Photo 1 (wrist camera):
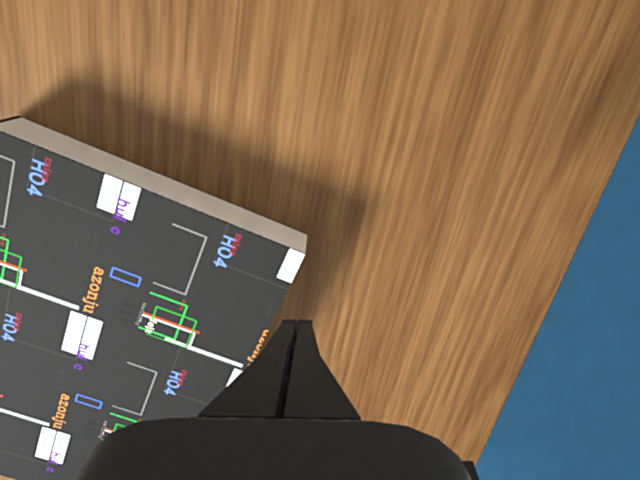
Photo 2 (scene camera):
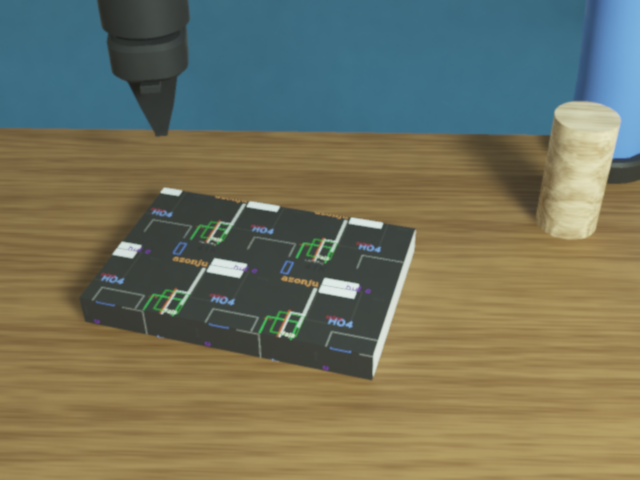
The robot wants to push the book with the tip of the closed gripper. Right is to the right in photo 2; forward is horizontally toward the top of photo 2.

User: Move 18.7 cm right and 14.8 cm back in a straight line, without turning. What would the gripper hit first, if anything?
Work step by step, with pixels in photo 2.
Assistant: Path of the gripper's tip: (161, 132) to (410, 244)
Height above the table: 7.6 cm to 7.6 cm
Nothing is in the way.
Answer: Nothing
